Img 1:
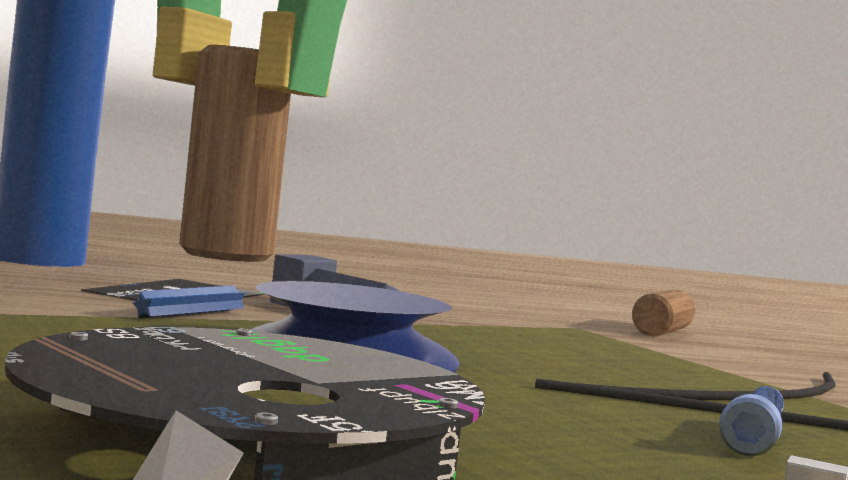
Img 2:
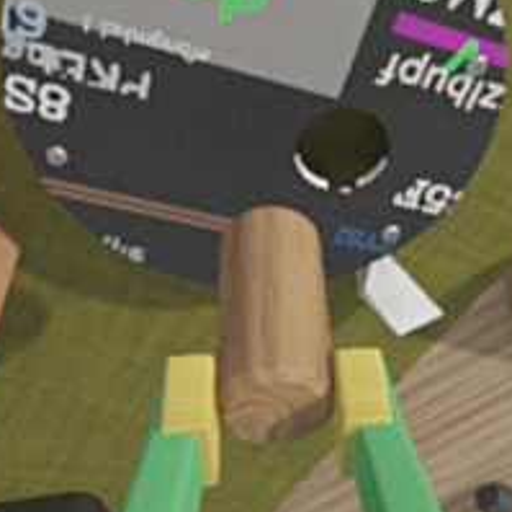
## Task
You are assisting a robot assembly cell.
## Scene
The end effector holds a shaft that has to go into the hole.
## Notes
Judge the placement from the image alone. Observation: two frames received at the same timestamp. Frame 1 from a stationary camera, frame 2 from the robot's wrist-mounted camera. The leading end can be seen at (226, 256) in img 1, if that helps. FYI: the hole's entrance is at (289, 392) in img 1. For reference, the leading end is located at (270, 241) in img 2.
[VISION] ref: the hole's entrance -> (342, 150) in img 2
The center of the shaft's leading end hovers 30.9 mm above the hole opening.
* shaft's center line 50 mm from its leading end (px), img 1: (247, 54)
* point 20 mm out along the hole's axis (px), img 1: (297, 311)
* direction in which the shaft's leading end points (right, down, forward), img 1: [-0.11, 0.99, 0.07]
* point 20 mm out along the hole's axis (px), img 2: (350, 195)
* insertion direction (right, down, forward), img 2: [-0.08, -0.71, 0.70]
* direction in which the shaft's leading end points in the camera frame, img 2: [-0.08, -0.71, 0.70]
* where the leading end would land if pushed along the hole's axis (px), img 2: (267, 166)
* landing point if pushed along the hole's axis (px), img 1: (213, 378)
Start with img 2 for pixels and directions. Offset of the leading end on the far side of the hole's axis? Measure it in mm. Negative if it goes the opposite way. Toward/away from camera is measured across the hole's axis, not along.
+3.0
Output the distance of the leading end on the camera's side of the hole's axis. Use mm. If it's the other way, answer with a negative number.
-3.0
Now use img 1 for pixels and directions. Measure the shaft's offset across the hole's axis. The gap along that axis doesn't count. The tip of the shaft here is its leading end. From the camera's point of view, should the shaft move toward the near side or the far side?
Toward the near side.
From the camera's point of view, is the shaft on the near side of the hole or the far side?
The far side.
